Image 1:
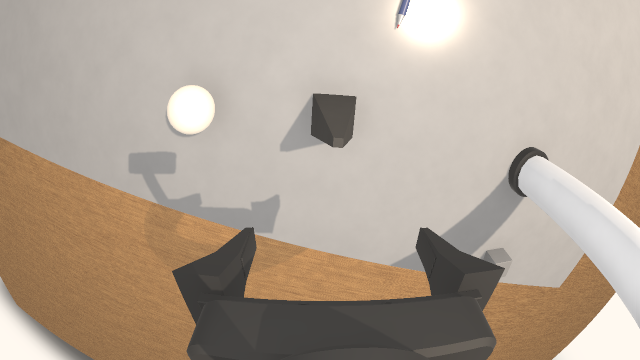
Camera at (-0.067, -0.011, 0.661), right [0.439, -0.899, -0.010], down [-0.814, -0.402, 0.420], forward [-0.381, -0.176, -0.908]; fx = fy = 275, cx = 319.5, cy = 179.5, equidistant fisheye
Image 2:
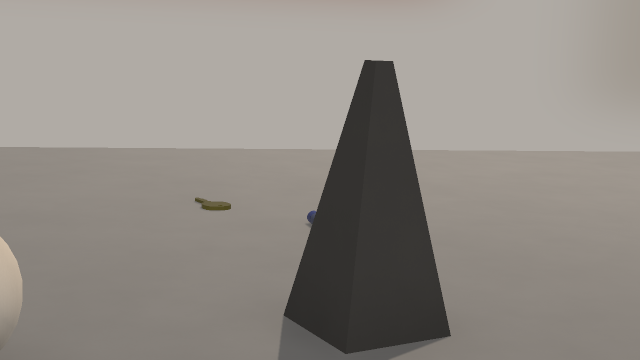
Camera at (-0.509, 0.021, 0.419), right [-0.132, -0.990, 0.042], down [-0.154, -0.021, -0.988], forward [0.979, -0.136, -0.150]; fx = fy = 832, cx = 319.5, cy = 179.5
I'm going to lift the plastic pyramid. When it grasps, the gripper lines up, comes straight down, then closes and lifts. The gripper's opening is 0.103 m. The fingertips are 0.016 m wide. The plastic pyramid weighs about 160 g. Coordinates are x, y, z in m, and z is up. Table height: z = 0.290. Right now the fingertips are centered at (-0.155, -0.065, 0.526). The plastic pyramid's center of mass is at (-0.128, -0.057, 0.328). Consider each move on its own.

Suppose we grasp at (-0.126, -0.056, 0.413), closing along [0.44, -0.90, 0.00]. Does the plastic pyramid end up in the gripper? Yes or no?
Yes

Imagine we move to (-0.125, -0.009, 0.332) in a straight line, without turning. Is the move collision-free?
No

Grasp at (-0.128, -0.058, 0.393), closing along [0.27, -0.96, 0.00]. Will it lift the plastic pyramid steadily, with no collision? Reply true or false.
true

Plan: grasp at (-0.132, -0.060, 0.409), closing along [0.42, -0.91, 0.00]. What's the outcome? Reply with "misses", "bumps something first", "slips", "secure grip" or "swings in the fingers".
secure grip

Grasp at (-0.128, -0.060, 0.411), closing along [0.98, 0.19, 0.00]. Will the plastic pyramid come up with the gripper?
Yes

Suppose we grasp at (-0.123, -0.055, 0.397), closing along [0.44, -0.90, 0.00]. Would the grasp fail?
No

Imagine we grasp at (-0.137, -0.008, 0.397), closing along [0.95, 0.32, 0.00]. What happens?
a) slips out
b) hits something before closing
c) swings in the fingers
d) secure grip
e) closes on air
e

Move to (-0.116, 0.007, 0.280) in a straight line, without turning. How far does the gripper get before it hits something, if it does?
About 0.169 m

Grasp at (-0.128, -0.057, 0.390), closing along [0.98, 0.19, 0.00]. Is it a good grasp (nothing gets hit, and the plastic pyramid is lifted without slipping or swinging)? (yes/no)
yes

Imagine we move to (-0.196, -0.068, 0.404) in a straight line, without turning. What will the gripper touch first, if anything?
Nothing
